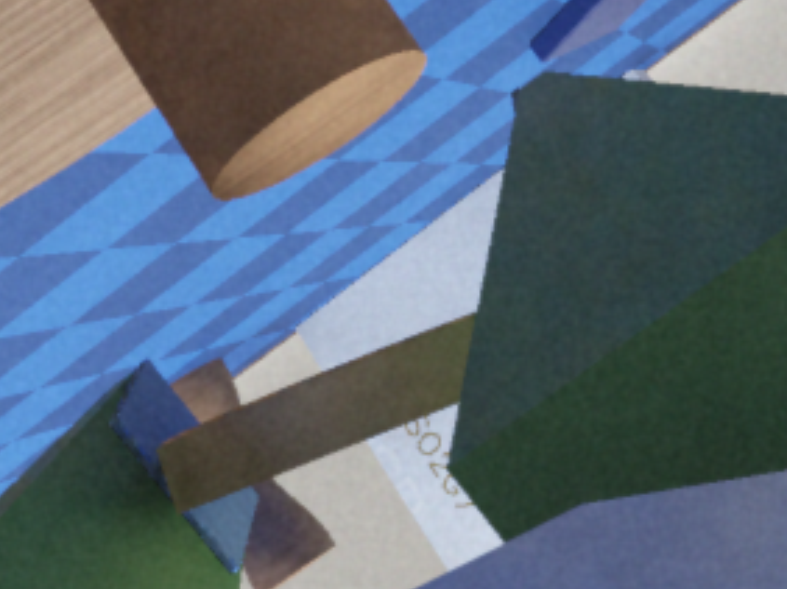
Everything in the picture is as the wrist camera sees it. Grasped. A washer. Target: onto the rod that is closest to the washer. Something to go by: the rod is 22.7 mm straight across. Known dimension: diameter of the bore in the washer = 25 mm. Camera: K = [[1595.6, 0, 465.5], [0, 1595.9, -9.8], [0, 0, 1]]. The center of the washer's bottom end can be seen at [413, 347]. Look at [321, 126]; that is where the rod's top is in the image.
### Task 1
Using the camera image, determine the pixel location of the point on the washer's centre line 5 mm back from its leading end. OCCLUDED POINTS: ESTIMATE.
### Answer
[434, 402]
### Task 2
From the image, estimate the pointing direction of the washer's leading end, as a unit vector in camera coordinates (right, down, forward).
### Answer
[-0.36, -0.90, 0.23]
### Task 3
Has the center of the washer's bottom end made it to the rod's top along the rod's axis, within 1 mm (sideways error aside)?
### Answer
No
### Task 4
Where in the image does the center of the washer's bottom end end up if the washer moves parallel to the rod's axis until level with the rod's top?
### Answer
[290, 158]
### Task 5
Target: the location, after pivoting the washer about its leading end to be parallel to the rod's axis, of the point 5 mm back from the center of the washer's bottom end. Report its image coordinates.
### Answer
[445, 396]
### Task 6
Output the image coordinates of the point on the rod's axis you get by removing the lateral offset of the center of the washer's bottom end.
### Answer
[448, 319]
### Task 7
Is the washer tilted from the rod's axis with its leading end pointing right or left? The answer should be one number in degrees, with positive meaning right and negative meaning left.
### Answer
13
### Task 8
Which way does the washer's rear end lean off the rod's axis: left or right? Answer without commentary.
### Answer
Left
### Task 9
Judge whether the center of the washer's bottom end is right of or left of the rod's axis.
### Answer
Left
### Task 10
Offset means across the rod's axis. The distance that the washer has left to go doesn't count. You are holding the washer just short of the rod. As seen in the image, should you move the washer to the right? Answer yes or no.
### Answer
Yes
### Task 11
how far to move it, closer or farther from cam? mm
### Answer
closer, 3 mm
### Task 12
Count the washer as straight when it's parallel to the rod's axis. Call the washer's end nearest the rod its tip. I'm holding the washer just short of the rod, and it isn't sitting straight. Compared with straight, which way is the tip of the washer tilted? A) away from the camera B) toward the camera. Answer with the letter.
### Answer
B
